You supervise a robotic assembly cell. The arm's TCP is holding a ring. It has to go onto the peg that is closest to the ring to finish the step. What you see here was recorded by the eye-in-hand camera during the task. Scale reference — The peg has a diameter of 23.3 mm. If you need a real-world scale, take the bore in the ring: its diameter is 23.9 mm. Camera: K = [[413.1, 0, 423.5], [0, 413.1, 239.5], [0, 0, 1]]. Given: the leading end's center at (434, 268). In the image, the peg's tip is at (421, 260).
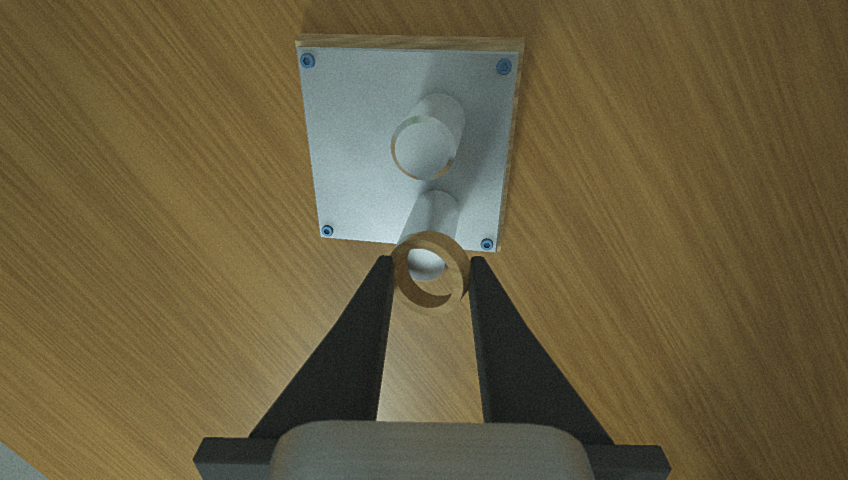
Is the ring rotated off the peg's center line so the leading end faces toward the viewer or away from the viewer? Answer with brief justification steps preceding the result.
Leading end at (434, 268)
10 mm back along its center line: (423, 278)
If it were straight, that would be at (430, 282)
The difference has a component of 0.9 px toward the viewer
At about 2.22 px/mm, that's 0.9 / 2.22 = 0.4 mm
Its back end leans asin(0.4 / 10) = 2° that way, so its leading end points away from the viewer
=> Away

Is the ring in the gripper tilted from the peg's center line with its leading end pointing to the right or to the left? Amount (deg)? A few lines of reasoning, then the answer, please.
Leading end at (434, 268)
10 mm back along its center line: (423, 278)
If it were straight, that would be at (430, 282)
The difference has a component of 8.1 px to the left
At about 2.72 px/mm, that's 8.1 / 2.72 = 3.0 mm
Its back end leans asin(3.0 / 10) = 17° that way, so its leading end points to the right
=> 17° right

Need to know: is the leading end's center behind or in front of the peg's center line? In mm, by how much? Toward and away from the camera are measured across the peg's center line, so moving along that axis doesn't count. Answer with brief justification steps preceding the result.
Leading end at (434, 268), peg at (421, 260)
Gap along the axis ≈ 4.7 mm
Pushed straight on, it lands at (436, 261)
Its miss has a component of 3.0 px toward the viewer
Scale that way ≈ 2.11 px/mm
Offset = 3.0 / 2.11 = 1.4 mm
=> 1.4 mm in front

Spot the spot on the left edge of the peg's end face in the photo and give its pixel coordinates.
(398, 254)

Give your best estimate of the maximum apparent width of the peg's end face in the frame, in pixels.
48

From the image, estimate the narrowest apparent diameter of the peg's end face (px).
40

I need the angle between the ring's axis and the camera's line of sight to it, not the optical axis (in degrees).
35
